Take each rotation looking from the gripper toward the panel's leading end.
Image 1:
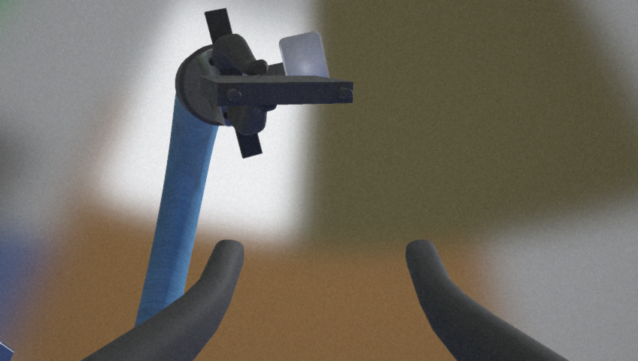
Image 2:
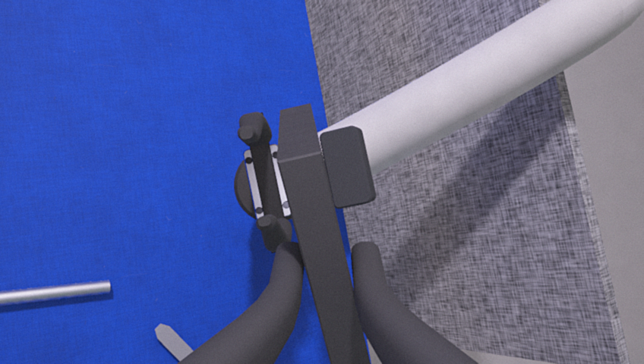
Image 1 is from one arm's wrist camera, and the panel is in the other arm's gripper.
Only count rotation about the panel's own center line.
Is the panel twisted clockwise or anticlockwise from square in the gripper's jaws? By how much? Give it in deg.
Anticlockwise, 12°
